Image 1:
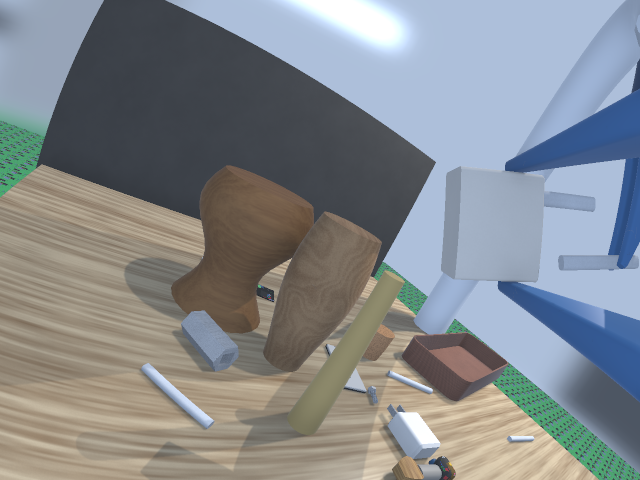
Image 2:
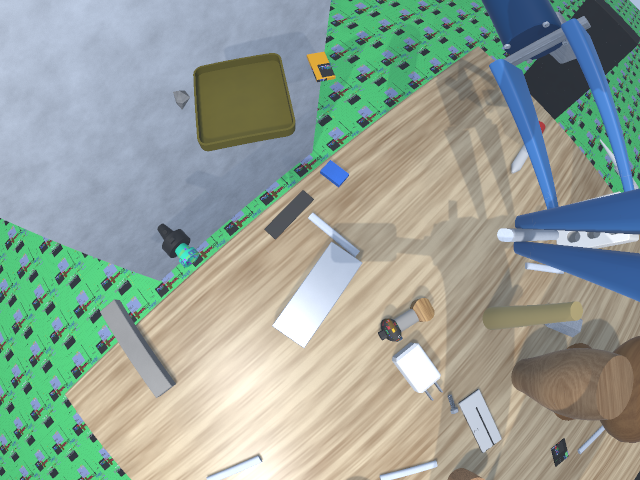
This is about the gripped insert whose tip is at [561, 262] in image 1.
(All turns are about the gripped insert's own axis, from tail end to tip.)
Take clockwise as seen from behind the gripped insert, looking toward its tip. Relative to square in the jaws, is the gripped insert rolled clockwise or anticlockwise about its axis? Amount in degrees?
clockwise, 2.6°
